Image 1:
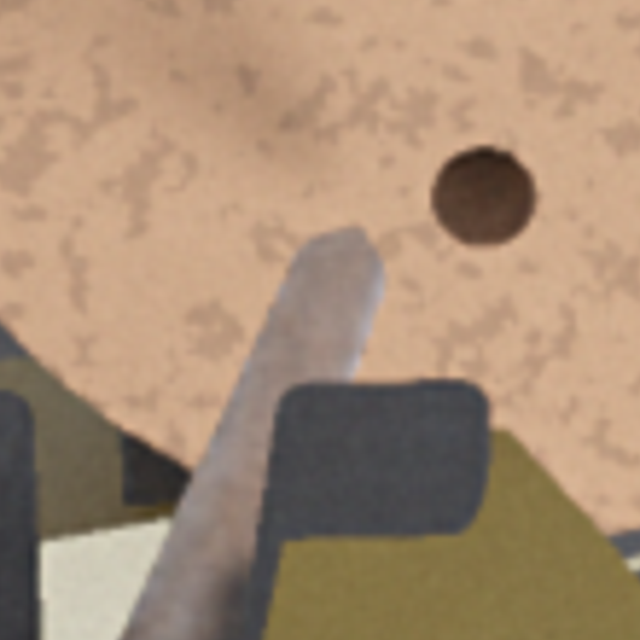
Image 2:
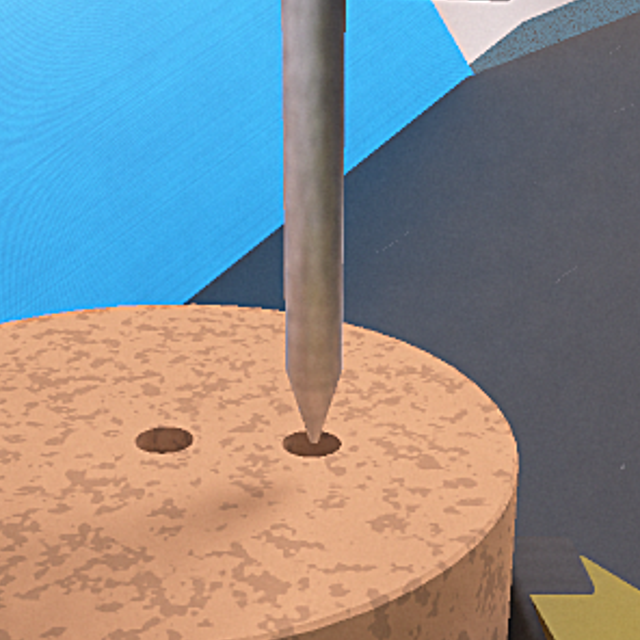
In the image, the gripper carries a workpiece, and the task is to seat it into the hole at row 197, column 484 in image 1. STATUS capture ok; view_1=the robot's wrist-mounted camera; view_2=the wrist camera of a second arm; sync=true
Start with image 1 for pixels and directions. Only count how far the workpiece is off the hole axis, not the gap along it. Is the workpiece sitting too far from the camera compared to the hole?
Yes
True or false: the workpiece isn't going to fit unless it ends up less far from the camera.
True
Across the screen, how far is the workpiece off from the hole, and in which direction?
5.0 mm to the left
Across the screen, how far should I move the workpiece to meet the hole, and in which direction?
5.0 mm to the right
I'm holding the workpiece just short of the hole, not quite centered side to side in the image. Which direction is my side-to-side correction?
Rightward.
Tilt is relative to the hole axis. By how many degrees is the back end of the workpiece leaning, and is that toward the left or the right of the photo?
5.2°, toward the left.
